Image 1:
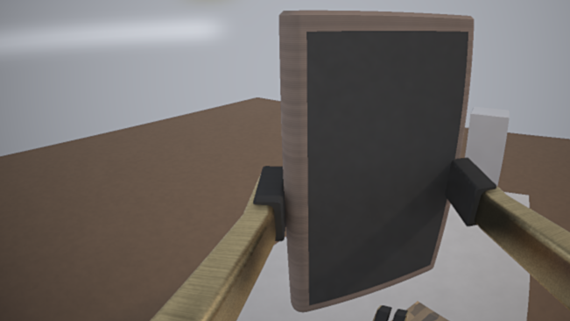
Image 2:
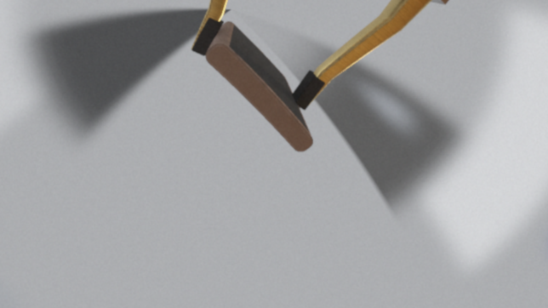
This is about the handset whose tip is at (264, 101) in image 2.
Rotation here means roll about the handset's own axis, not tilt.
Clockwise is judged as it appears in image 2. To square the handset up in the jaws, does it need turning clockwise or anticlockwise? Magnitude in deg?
Anticlockwise, 18°
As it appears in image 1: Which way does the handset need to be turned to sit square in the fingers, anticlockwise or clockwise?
Clockwise
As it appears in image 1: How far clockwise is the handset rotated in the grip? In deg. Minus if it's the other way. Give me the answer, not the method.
-18
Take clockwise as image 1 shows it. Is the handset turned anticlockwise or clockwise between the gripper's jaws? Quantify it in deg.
Anticlockwise, 18°
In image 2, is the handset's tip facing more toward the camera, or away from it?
Toward
